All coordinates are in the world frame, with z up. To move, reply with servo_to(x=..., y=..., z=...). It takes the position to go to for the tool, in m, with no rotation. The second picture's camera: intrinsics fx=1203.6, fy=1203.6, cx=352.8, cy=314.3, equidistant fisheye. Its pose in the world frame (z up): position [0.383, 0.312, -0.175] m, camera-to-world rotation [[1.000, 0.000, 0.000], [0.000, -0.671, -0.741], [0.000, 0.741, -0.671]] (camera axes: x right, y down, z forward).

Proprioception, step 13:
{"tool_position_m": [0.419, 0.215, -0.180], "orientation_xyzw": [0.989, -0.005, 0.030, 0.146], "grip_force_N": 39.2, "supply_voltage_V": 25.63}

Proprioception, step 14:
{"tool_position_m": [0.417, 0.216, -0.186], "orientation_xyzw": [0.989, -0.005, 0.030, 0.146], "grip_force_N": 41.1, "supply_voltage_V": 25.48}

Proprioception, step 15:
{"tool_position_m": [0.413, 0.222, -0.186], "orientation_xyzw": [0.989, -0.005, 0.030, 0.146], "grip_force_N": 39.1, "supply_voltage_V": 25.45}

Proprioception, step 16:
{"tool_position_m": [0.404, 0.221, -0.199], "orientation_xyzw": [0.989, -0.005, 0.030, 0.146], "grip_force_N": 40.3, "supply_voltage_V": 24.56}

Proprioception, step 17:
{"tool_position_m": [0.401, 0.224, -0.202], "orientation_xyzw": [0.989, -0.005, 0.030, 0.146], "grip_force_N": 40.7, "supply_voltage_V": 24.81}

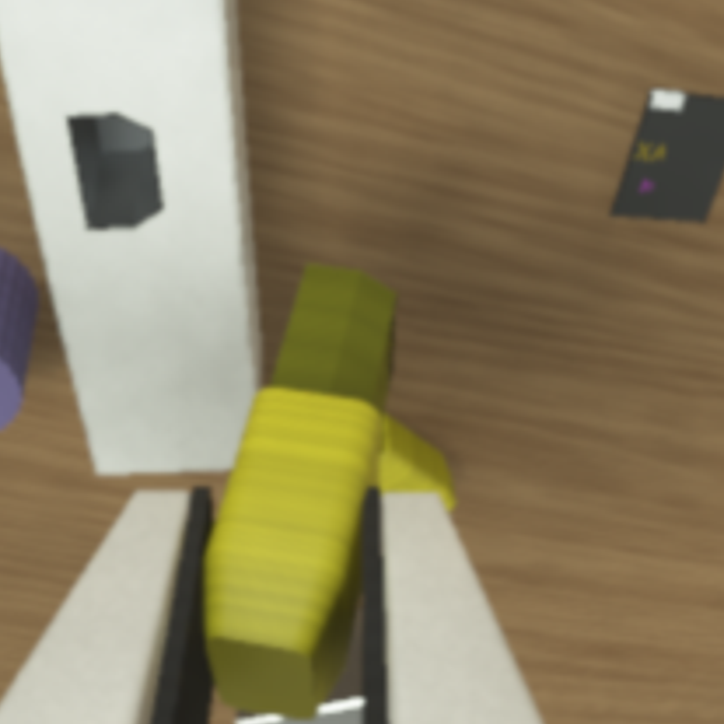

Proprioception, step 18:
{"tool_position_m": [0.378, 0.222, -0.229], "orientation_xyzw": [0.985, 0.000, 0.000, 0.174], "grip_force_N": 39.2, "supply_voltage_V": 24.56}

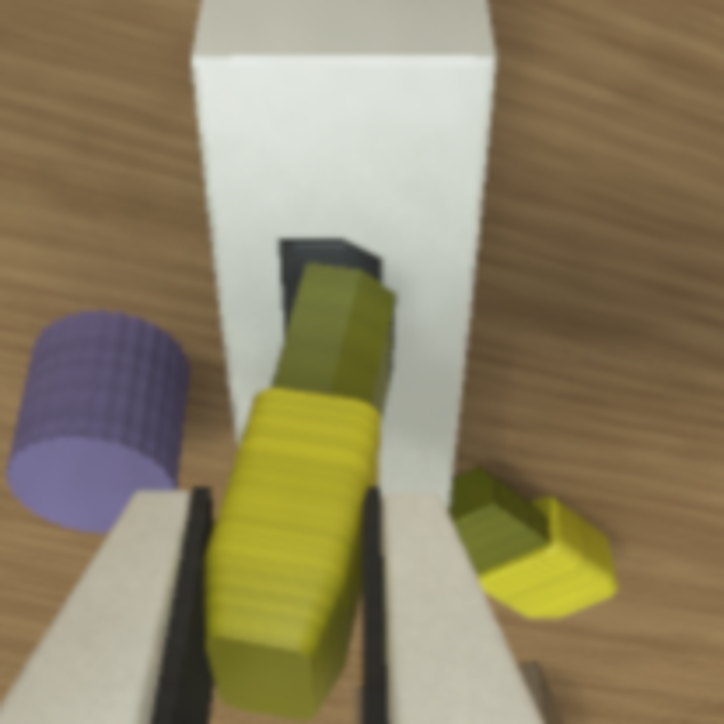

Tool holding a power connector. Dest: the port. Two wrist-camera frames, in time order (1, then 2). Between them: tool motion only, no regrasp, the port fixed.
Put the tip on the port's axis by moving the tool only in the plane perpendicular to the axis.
servo_to(x=0.376, y=0.222, z=-0.229)

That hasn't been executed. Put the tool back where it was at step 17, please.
servo_to(x=0.401, y=0.224, z=-0.202)
